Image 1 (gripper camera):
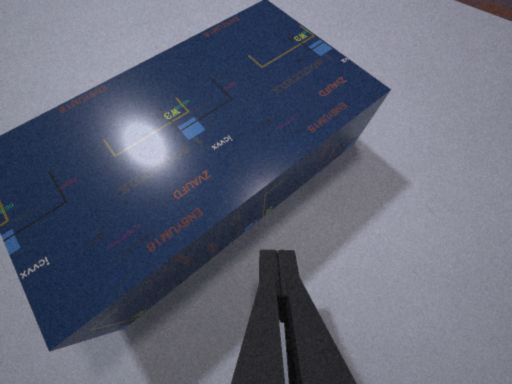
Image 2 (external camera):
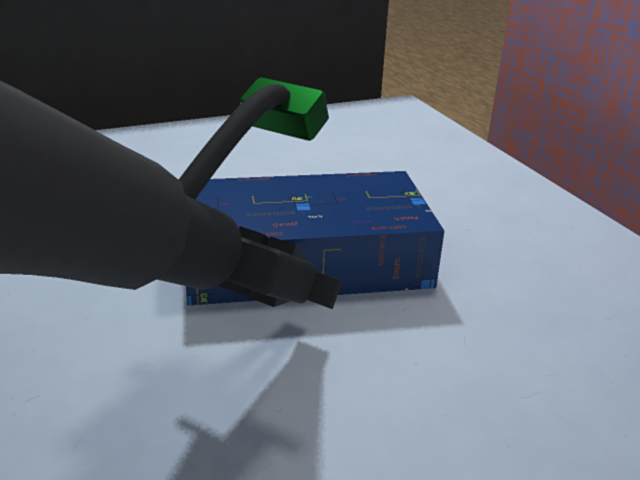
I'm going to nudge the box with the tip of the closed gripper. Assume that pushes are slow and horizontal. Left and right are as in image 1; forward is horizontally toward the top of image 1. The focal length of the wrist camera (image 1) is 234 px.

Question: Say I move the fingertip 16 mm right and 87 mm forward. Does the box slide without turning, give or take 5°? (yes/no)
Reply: no

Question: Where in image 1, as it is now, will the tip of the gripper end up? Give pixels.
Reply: (295, 131)

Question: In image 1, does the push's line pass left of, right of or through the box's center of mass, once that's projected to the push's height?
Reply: Right of it

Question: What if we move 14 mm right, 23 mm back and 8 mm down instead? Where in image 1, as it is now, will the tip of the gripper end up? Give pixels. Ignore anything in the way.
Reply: (302, 309)

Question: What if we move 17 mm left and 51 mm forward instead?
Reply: (247, 178)
